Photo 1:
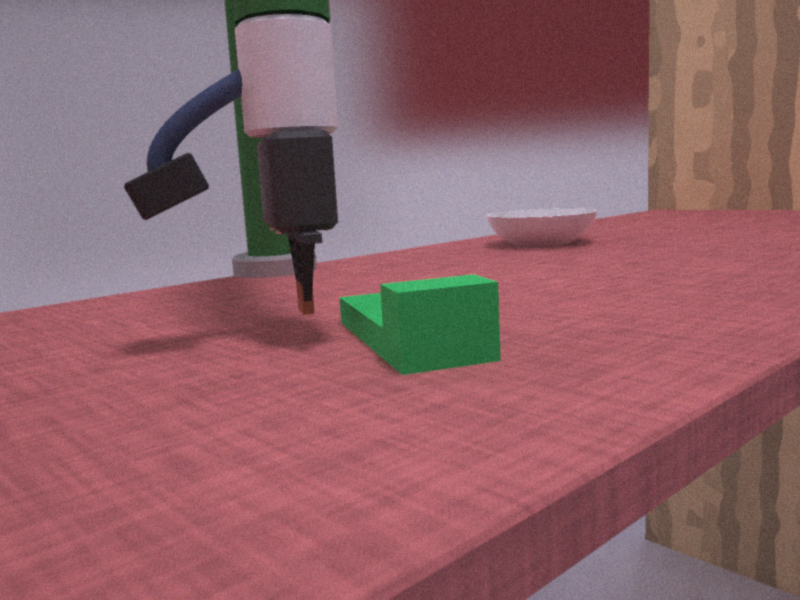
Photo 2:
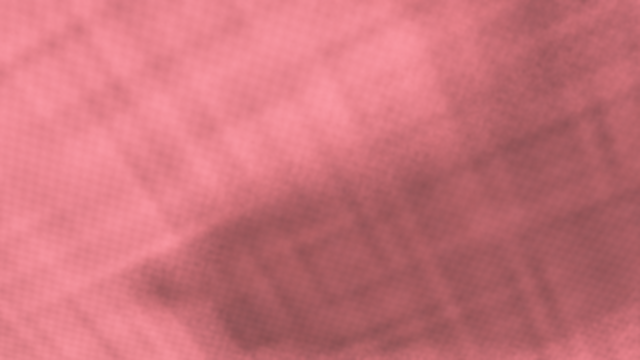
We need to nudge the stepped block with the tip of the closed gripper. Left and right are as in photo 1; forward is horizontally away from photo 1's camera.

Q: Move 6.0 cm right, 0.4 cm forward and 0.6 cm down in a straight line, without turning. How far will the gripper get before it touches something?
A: About 2.5 cm
